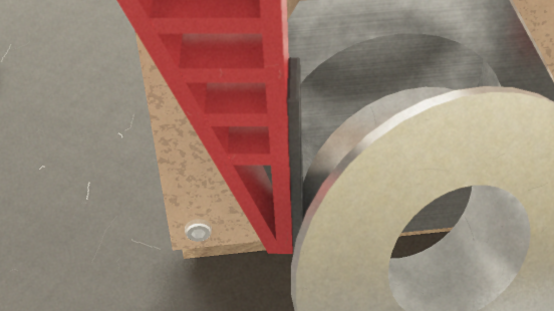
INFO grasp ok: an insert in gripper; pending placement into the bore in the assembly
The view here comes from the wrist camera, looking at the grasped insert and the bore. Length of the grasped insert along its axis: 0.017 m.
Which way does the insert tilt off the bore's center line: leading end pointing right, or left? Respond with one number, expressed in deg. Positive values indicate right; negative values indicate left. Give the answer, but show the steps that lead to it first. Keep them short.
Leading end at (408, 197)
10 mm back along its center line: (437, 229)
If it were straight, that would be at (421, 244)
The difference has a component of 19.3 px right
At about 6.88 px/mm, that's 19.3 / 6.88 = 2.8 mm
Its rear end leans asin(2.8 / 10) = 16° that way, so its leading end points left
=> -16
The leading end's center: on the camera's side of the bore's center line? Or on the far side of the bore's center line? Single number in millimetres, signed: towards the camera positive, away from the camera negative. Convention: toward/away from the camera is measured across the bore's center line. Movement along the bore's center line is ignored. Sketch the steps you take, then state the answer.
Leading end at (408, 197), bore at (393, 126)
Gap along the axis ≈ 15.4 mm
Pushed straight in, it lands at (390, 131)
Its miss has a component of 3.8 px away from the camera
Scale that way ≈ 4.52 px/mm
Offset = 3.8 / 4.52 = 0.8 mm
=> -0.8
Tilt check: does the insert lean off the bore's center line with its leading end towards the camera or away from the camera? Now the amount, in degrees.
away, 10°
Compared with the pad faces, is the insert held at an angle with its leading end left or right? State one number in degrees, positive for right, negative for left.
-21
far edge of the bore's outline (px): (413, 201)
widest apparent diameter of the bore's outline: 226 px
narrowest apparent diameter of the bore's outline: 167 px
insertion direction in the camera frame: [-0.13, -0.71, 0.69]
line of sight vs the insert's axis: 39°
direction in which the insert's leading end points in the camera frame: [-0.35, -0.48, 0.80]
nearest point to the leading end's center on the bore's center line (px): (411, 192)
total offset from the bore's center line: 1.1 mm
